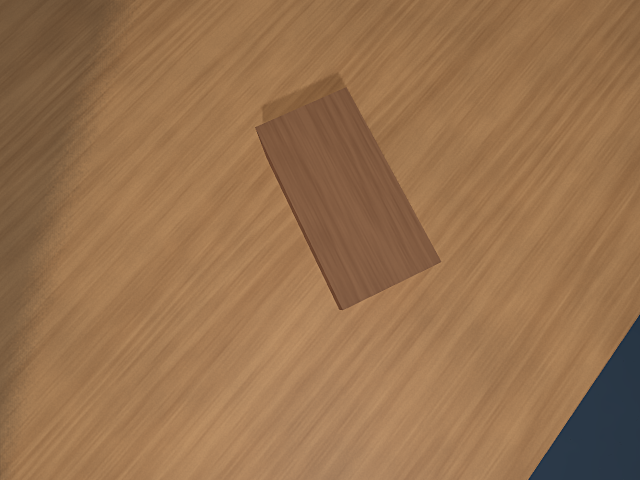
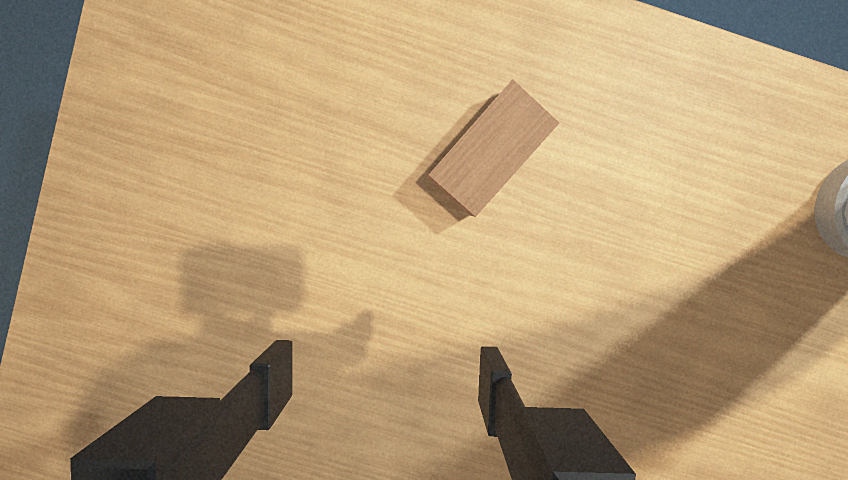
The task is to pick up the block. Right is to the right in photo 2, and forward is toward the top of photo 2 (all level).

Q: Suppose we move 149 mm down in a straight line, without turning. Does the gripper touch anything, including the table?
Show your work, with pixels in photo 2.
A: Path of the gripper's tip: (386, 371) to (403, 286)
Height above the table: 208 mm to 60 mm
Nothing is in the way.
Answer: No.
